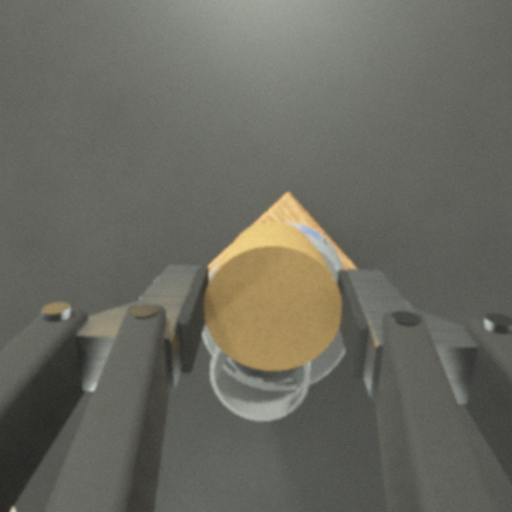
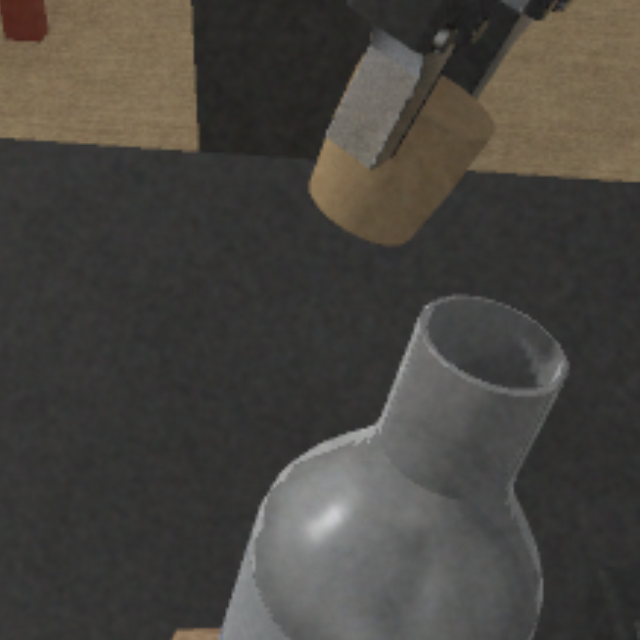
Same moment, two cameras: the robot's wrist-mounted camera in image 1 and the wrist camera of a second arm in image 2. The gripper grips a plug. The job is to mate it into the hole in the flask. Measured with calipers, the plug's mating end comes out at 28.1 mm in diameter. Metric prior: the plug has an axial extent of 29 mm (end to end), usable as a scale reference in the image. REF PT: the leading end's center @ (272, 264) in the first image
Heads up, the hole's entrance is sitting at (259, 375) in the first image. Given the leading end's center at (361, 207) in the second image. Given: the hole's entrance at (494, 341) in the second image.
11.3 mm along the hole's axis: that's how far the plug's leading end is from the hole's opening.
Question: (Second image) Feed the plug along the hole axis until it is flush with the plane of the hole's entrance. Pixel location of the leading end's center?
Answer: (347, 251)
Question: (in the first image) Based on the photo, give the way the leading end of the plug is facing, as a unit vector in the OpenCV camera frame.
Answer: [0.05, -0.36, 0.93]
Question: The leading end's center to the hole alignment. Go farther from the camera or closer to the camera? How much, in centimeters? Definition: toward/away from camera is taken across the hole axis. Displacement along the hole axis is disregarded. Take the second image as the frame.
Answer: closer, 1.29 cm
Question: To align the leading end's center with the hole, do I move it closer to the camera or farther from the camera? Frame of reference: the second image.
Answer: closer
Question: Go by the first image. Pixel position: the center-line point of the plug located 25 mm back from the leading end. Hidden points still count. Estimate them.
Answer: (272, 304)
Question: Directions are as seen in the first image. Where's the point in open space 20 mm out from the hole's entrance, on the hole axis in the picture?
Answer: (251, 404)
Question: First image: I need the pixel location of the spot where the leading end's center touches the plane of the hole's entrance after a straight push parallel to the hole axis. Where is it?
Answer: (275, 258)
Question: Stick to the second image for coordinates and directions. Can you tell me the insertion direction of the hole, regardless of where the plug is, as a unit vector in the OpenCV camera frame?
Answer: [-0.24, 0.81, 0.54]
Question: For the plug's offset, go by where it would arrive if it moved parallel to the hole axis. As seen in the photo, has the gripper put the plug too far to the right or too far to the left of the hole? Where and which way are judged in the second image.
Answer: It has put it too far to the left.
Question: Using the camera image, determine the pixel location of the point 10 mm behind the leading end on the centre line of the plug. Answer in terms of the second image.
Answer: (383, 169)
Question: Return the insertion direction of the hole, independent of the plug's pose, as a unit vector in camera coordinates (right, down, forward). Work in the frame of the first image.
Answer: [0.13, -0.19, 0.97]
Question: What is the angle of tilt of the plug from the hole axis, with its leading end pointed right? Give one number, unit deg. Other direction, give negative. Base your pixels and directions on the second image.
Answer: -11
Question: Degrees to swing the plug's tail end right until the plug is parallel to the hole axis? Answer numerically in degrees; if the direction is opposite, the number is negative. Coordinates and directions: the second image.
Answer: -11
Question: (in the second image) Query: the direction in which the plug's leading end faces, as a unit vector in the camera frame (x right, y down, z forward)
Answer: [-0.43, 0.74, 0.52]
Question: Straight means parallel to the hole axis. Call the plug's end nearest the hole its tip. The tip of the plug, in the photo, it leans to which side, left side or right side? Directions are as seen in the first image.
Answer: left
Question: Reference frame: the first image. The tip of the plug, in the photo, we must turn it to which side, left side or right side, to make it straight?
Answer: right
